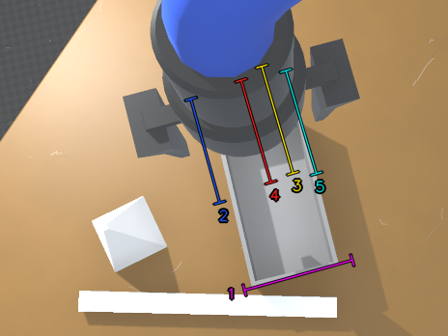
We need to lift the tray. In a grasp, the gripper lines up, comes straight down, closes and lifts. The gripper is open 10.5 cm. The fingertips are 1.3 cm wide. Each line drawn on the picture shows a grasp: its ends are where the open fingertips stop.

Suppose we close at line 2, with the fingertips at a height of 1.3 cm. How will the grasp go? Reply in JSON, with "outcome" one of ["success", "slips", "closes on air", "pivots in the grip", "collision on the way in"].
{"outcome": "closes on air"}
